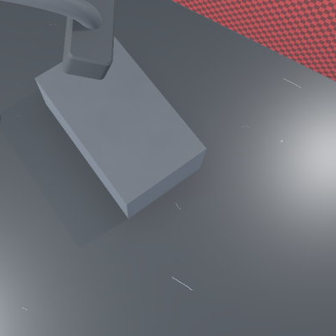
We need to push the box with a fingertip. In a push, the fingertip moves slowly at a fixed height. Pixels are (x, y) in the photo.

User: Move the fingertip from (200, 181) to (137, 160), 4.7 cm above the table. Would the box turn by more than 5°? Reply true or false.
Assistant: true

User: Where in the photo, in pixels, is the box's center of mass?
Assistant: (119, 124)

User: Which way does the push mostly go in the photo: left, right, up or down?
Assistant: left
